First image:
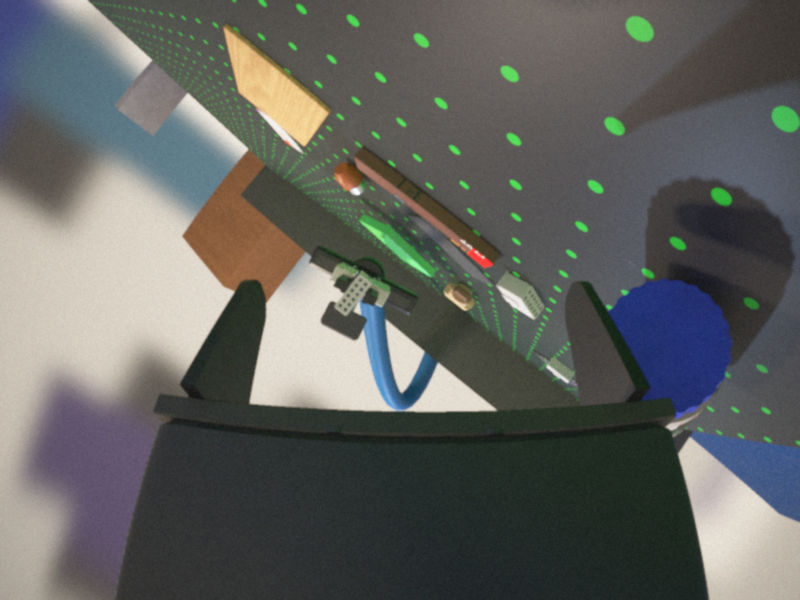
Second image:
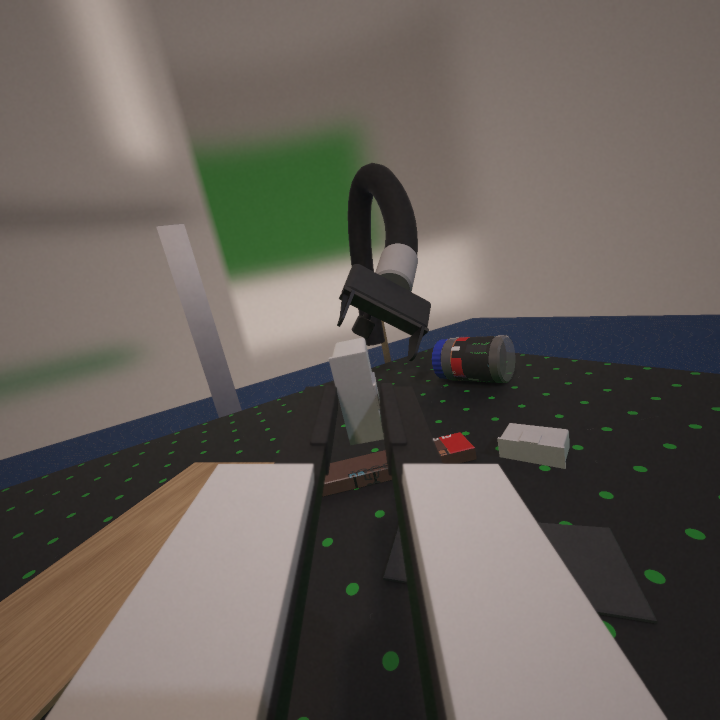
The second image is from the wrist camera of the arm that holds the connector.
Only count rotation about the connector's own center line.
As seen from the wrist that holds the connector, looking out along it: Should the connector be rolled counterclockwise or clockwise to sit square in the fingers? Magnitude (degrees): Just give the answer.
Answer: Clockwise, 12°
